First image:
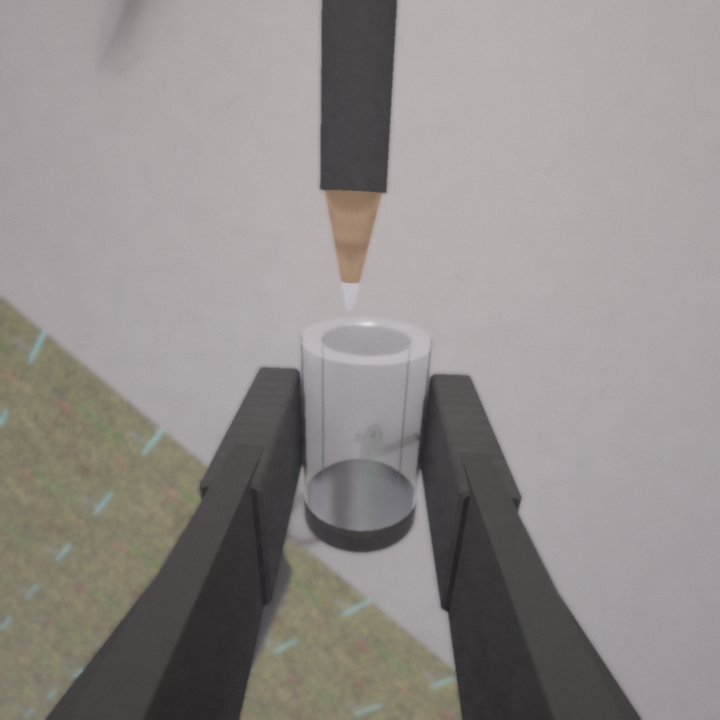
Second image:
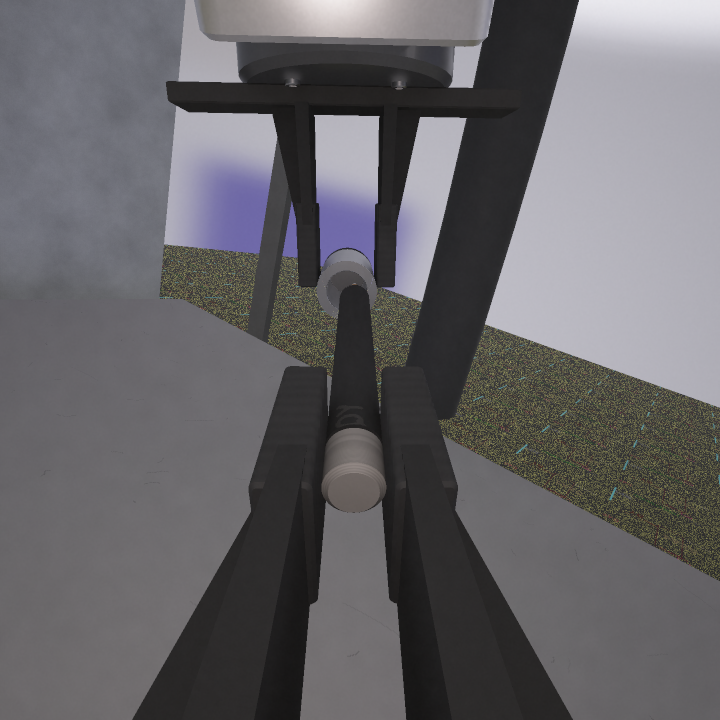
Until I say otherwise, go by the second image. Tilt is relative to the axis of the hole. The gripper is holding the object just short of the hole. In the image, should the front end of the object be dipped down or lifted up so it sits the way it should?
down
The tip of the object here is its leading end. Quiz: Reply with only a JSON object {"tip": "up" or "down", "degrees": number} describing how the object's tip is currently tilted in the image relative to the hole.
{"tip": "up", "degrees": 5}
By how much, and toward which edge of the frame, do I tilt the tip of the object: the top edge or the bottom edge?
5° toward the bottom edge
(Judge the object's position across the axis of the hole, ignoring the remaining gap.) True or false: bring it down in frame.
True
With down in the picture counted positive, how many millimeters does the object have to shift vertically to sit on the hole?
3.8 mm
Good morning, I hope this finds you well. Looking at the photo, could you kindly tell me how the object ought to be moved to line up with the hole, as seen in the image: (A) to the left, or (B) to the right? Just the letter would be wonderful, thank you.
A
